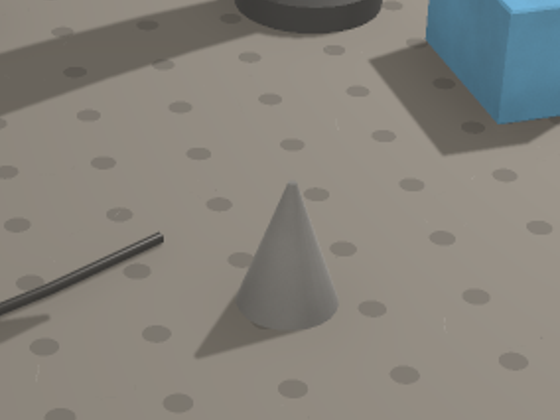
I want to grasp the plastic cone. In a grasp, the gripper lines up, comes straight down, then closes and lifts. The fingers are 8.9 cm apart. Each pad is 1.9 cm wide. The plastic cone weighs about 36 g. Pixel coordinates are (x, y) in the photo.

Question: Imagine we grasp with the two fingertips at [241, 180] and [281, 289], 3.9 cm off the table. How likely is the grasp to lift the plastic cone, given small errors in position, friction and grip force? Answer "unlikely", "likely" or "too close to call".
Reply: too close to call
